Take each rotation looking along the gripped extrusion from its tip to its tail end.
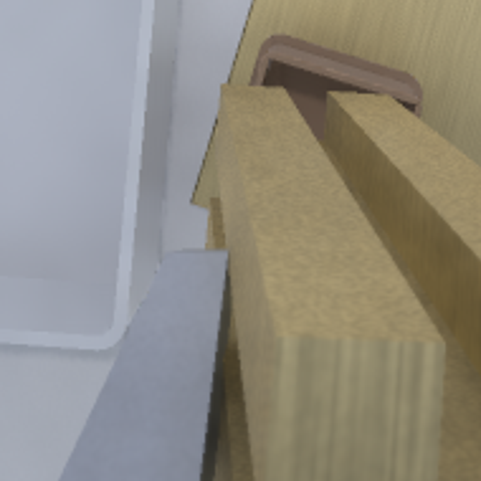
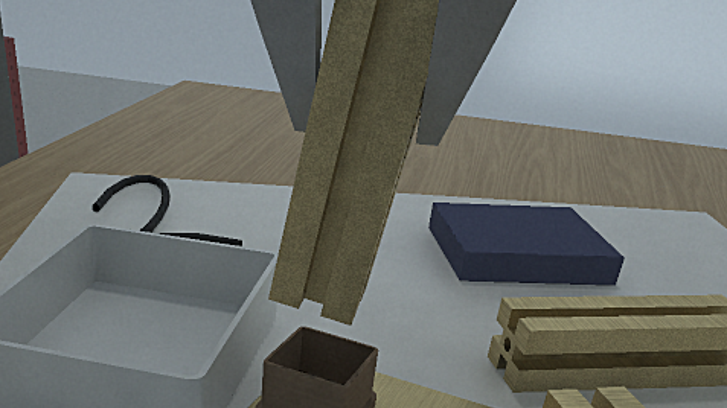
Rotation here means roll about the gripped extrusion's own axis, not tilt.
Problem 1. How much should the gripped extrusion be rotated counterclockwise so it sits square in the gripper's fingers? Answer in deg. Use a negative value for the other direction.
-5
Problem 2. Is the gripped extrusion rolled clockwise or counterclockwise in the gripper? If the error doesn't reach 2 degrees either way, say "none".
counterclockwise
